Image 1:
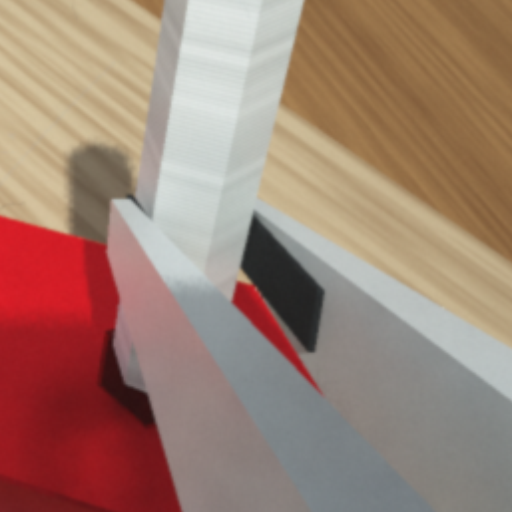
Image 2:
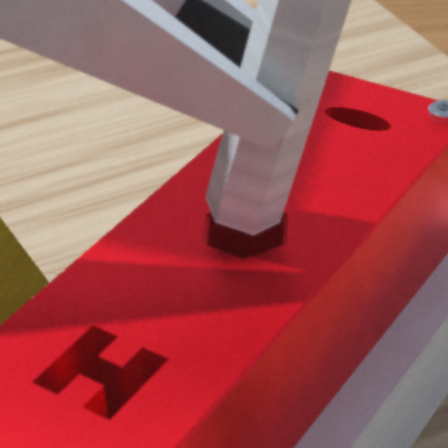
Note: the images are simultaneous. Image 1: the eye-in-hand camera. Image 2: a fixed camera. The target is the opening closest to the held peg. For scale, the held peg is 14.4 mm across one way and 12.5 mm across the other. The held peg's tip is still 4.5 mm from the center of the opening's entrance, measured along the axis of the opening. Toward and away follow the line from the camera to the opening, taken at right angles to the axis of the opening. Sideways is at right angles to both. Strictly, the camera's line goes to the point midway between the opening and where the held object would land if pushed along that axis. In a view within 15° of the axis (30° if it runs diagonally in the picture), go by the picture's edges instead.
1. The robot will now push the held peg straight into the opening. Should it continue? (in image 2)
Not yet. Swing the held peg's rear end 15° to the left, pivoting on its tip. Roll it 19° clockwise, as seen from its rear end. Then guide it straight in.

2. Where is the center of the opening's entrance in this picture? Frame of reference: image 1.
(152, 372)

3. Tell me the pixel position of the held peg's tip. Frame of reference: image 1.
(161, 361)

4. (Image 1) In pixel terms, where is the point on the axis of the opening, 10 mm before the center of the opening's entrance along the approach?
(169, 342)

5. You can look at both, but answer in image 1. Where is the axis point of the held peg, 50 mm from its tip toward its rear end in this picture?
(216, 79)

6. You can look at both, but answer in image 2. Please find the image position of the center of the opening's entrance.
(245, 228)

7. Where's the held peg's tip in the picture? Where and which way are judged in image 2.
(242, 209)

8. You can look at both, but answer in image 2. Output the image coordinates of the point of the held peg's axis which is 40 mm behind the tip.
(298, 21)

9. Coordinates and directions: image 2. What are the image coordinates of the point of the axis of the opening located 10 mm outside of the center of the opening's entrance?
(243, 184)

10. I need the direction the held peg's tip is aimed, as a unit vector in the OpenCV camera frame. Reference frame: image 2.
[-0.20, 0.79, 0.58]

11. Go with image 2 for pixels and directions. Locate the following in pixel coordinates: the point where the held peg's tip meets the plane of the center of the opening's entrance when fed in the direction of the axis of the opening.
(243, 229)

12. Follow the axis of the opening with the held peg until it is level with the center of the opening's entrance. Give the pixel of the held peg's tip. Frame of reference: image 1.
(154, 374)

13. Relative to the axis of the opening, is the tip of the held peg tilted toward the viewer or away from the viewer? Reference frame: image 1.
Toward

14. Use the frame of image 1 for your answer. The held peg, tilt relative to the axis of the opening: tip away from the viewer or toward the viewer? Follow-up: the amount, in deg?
Toward, 10°

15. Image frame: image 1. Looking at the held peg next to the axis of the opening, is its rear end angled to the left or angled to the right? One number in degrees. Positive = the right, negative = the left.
-11
